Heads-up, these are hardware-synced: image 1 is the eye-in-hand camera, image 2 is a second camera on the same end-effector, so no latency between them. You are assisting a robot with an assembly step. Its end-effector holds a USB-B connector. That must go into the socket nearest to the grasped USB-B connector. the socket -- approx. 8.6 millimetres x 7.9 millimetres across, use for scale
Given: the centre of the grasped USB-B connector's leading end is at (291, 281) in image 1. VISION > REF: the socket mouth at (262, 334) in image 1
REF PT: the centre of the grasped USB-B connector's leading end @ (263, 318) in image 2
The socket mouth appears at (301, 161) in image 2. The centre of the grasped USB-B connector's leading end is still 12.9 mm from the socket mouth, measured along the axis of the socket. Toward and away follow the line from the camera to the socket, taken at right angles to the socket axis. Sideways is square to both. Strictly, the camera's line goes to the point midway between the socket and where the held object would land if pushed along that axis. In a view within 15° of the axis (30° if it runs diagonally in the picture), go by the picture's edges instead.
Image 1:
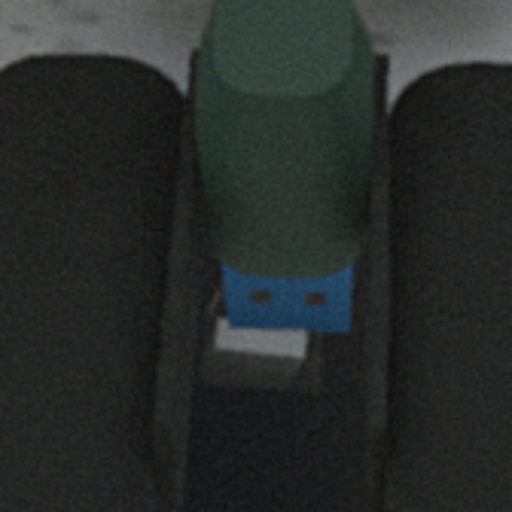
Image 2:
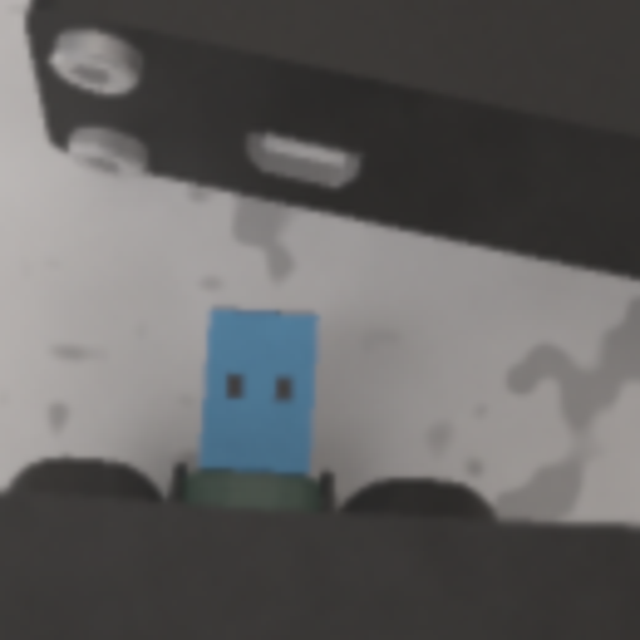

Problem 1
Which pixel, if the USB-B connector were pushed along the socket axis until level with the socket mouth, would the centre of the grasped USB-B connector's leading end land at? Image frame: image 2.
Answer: (299, 160)
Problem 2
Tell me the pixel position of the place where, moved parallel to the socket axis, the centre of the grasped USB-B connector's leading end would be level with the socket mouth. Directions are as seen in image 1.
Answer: (265, 336)
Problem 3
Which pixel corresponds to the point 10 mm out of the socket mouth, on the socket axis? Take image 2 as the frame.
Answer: (274, 282)
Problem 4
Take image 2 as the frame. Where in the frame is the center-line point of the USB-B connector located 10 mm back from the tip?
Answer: (255, 450)
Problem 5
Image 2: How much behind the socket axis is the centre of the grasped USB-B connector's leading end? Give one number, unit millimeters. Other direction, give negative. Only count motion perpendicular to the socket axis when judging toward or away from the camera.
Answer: 0
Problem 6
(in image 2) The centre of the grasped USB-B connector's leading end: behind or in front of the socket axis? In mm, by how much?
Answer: 0 mm
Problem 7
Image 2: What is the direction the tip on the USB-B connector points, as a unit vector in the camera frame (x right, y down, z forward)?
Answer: [0.07, -0.94, 0.32]
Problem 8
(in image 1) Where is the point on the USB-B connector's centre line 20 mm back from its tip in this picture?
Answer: (286, 145)
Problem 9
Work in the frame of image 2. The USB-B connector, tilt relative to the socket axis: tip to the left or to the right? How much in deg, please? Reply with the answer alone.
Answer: left, 9°
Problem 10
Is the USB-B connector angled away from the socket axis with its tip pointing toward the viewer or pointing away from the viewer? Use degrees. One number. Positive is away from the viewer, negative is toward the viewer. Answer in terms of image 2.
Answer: -5
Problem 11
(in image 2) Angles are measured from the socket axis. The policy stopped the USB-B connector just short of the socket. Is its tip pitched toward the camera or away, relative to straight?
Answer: Its tip is pitched toward the camera.
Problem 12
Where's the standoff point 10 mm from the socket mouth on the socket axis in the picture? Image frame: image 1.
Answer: (282, 292)
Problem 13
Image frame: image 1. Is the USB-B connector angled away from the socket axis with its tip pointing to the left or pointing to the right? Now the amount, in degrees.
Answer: right, 10°
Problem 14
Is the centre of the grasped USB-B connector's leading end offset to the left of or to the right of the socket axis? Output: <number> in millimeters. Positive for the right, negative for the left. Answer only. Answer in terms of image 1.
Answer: 0
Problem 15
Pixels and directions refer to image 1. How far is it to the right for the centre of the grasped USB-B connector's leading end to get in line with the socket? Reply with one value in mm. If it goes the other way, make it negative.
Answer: 0
